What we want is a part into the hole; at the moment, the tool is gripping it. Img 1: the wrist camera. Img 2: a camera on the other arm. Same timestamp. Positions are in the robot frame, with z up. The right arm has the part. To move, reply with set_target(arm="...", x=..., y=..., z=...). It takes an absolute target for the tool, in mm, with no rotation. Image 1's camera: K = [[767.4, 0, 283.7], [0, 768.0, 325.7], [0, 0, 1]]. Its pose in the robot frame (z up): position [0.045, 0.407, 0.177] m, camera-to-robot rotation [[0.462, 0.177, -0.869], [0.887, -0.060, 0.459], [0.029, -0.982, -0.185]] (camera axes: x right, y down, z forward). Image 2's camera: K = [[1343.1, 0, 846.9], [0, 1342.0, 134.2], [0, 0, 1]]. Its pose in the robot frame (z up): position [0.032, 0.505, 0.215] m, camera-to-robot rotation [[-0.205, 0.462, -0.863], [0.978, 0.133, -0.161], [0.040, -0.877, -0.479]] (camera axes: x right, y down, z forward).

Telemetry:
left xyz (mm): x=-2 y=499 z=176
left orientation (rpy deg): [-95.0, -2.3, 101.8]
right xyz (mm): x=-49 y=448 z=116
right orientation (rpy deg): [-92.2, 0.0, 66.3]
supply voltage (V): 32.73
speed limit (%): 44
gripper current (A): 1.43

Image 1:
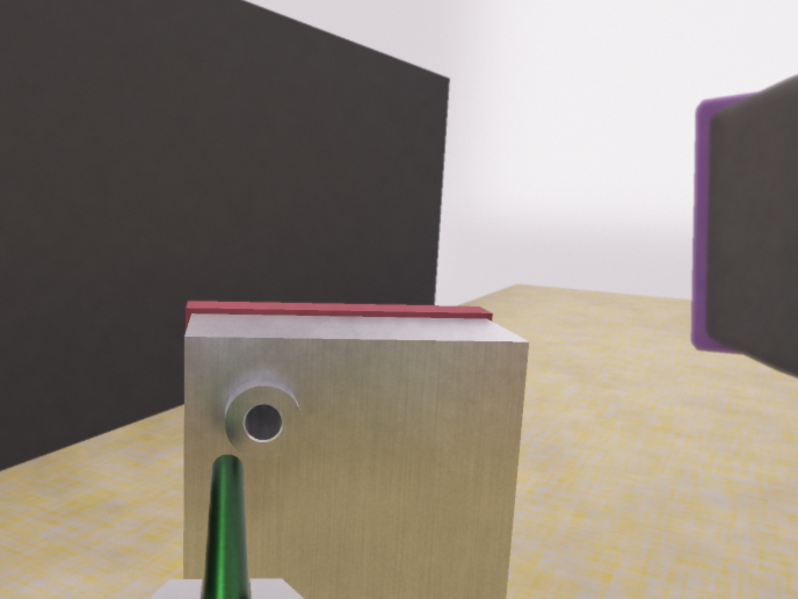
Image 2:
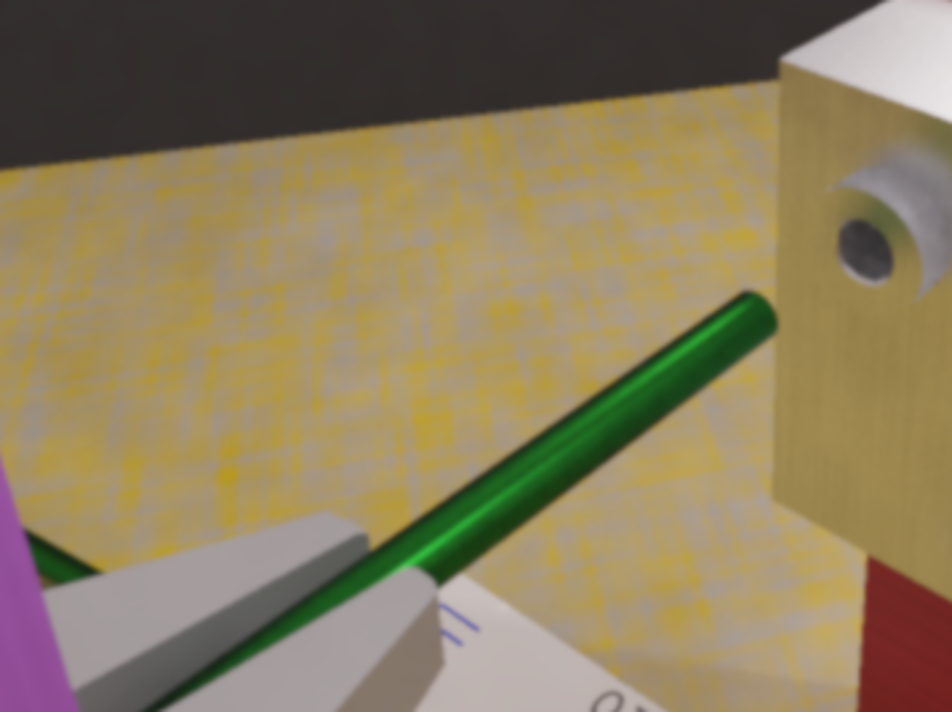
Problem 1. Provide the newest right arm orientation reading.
[-92.2, 0.0, 66.3]
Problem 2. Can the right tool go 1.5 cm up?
set_target(arm="right", x=-49, y=448, z=131)
